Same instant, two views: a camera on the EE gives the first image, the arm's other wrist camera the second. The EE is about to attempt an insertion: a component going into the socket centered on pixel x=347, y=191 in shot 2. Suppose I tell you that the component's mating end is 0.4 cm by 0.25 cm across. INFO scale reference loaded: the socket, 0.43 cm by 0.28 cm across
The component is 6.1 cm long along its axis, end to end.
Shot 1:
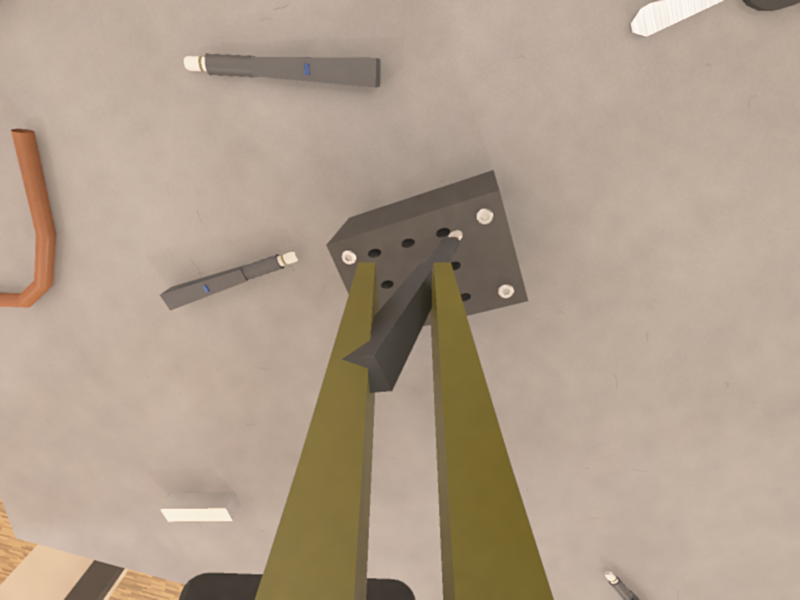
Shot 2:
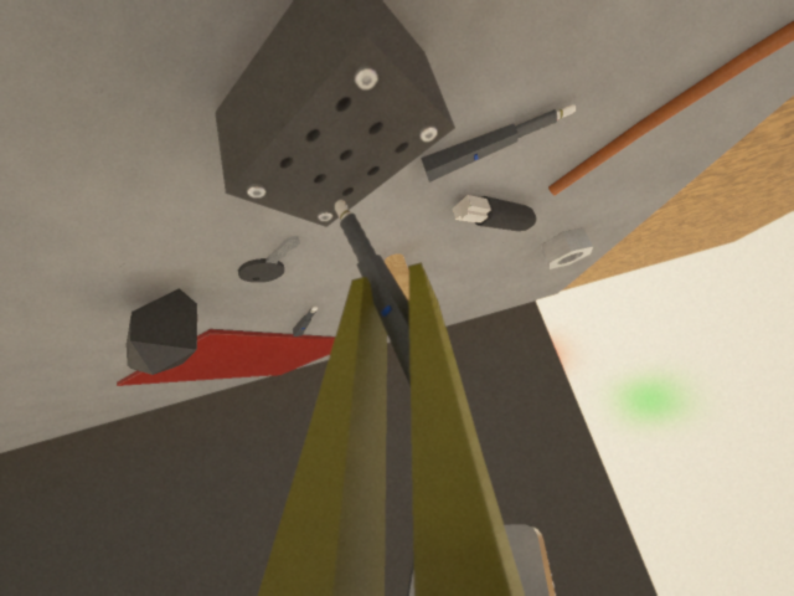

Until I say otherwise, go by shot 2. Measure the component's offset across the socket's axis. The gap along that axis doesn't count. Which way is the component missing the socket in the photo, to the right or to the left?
It's missing it to the left.
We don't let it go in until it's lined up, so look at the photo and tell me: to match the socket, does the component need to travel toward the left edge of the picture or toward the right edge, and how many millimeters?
Toward the right edge, 3.5 mm
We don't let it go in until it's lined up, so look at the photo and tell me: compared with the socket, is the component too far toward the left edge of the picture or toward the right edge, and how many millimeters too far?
Toward the left edge, 3.5 mm
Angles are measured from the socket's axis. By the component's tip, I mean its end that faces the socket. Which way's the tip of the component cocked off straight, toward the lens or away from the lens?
Away
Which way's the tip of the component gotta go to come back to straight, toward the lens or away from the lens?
Toward
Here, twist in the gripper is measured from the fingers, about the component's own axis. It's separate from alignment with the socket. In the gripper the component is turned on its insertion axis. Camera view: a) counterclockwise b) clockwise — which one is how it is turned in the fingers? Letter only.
a
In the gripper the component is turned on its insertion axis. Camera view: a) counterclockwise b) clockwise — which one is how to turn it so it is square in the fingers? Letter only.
b
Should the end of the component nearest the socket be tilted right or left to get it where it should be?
right
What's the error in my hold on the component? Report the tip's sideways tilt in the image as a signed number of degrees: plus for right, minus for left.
-11°
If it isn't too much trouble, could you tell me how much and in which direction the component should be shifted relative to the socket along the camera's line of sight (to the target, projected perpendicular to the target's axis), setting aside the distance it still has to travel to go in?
1.7 mm toward the camera
